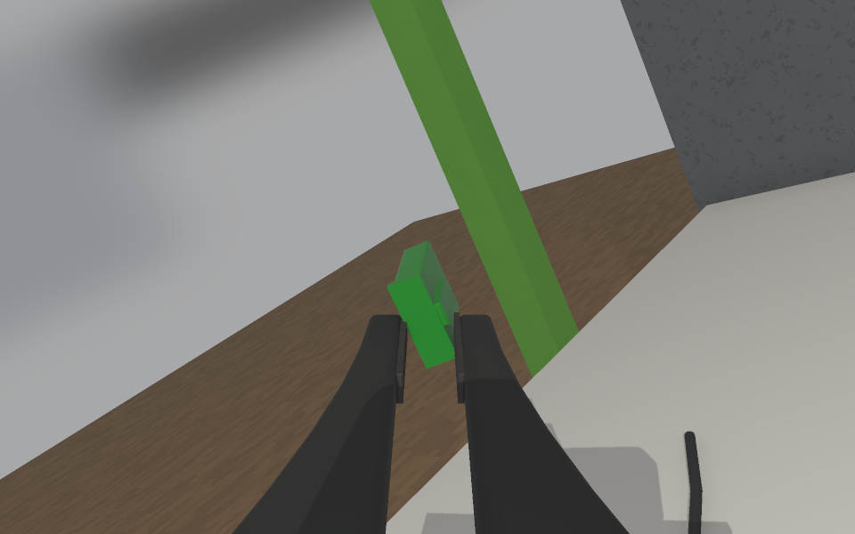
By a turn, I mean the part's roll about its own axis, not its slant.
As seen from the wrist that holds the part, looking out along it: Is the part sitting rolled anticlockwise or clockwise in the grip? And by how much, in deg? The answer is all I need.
anticlockwise, 24 deg

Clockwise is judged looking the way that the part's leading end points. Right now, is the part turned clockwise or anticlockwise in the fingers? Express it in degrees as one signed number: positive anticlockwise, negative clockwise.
24
